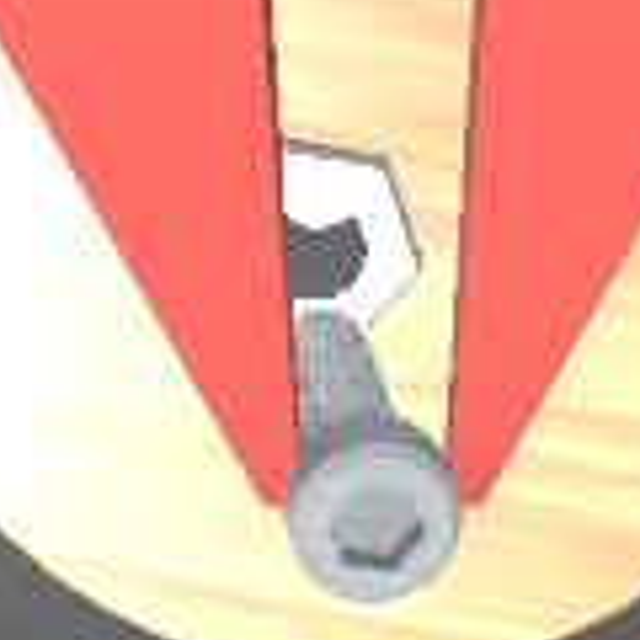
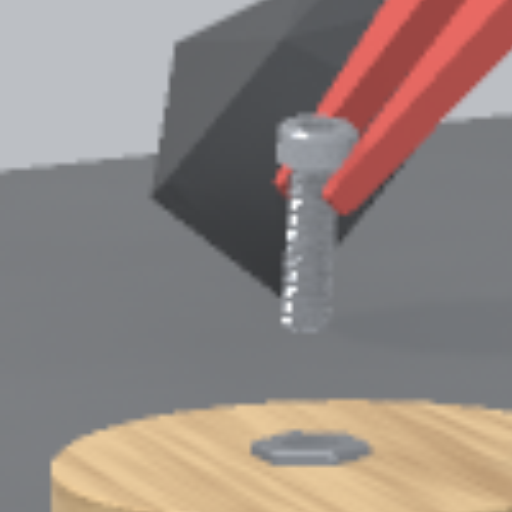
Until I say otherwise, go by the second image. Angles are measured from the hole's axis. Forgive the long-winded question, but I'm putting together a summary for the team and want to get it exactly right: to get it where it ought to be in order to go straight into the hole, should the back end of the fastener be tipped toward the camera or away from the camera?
Away
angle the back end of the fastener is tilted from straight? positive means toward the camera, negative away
+7°
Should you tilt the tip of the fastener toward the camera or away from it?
toward
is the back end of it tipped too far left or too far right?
right
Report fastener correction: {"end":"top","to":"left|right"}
{"end":"top","to":"left"}
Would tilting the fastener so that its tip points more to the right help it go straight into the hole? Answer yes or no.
yes
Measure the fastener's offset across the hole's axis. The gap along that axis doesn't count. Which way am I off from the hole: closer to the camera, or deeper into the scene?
Closer to the camera.
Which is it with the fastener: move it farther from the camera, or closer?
Move it farther from the camera, 1.2 mm.
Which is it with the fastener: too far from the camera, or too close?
Too close to the camera, 1.2 mm.
